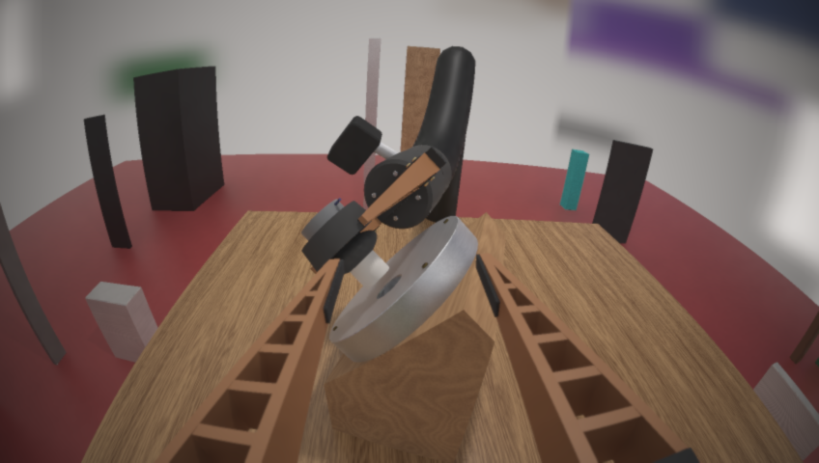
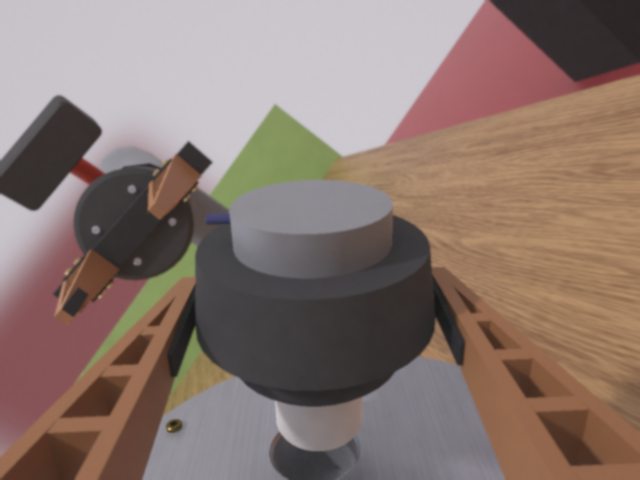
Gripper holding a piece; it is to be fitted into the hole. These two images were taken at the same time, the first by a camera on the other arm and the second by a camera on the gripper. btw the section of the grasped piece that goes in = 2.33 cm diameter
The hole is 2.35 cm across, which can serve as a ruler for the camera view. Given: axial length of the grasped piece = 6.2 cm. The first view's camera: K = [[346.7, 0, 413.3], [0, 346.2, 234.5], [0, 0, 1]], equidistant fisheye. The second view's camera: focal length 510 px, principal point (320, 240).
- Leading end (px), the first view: (378, 278)
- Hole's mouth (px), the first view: (389, 286)
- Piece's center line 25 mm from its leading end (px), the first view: (354, 253)
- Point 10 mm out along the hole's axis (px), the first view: (379, 276)
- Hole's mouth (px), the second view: (314, 447)
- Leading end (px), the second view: (319, 419)
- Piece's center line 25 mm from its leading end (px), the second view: (316, 342)
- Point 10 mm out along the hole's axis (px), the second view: (312, 418)
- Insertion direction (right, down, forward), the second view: [0.06, 0.93, 0.35]
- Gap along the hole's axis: 10 mm
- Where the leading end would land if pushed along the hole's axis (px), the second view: (321, 447)
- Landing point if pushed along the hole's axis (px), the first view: (387, 287)

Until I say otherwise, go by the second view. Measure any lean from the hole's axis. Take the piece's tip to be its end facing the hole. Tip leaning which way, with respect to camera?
Away from the camera.

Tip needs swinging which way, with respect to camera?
Toward the camera.

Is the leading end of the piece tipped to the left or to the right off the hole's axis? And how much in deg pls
2° left

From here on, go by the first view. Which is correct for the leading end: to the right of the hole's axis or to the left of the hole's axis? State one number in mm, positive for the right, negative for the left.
-1
